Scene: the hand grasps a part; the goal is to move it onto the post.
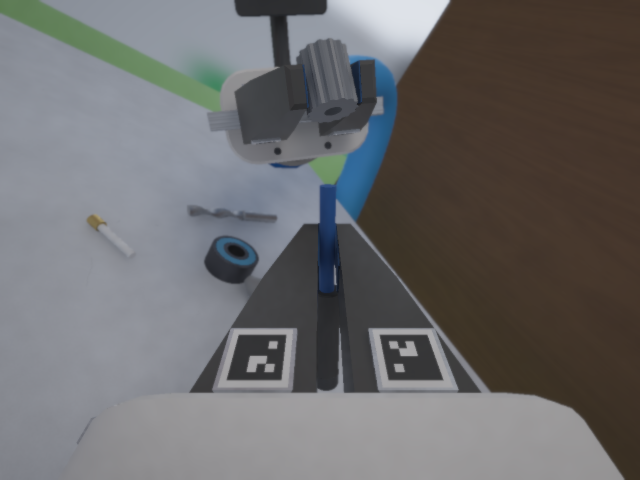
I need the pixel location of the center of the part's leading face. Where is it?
(333, 111)
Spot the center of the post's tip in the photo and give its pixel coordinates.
(327, 185)
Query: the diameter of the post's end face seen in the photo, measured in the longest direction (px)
17
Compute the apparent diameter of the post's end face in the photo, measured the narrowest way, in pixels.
3
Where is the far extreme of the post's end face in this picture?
(328, 184)
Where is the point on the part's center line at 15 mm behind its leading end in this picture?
(325, 73)
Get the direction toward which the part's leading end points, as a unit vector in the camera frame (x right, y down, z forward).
[0.21, 0.98, 0.01]
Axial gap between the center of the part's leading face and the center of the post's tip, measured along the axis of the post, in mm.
28.1 mm
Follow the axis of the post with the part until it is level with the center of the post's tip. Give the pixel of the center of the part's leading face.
(332, 183)
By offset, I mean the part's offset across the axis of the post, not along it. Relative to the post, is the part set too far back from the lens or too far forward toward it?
Too far back from the lens, 5.9 mm.
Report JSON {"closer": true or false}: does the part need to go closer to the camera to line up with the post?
{"closer": true}
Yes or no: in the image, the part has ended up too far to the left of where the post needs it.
No
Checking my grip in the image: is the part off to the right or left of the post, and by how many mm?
Right, 1.7 mm
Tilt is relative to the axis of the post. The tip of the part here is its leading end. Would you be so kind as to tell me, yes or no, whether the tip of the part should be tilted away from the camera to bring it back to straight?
Yes
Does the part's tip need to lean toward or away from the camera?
It needs to lean away from the camera.
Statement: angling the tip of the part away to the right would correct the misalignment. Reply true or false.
false
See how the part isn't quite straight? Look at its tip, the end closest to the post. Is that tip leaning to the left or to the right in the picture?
Right
